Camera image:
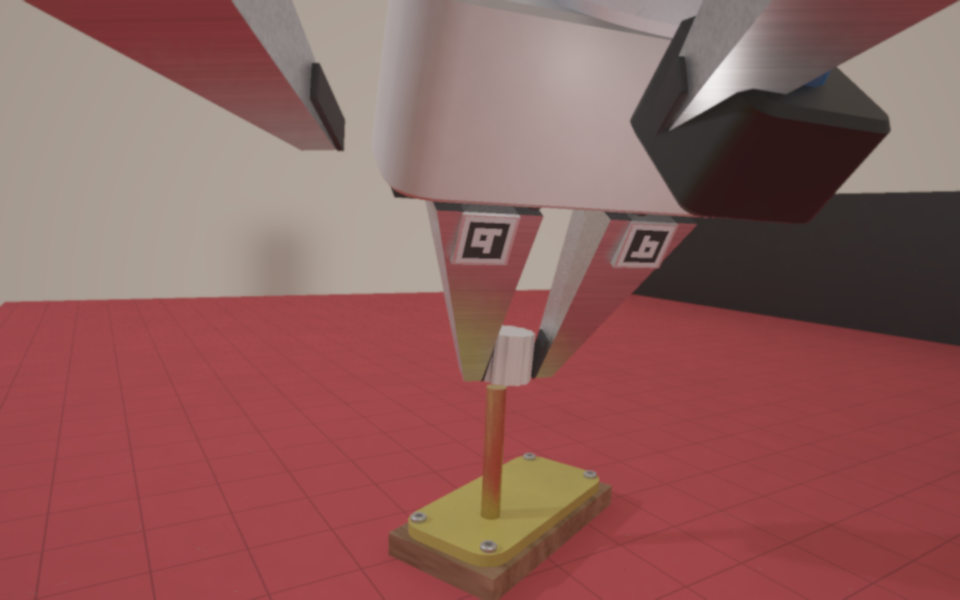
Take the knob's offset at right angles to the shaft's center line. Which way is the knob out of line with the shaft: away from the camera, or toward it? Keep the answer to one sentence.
It is out of line toward the camera.
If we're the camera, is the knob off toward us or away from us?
toward us
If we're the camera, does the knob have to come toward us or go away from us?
away from us
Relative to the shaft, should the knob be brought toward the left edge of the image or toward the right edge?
It should be brought toward the left edge.
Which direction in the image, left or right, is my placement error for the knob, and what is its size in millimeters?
Right, 2.5 mm
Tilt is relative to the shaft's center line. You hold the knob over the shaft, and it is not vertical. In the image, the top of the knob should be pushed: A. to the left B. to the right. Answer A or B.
A
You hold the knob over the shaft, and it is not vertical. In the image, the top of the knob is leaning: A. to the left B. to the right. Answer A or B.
B
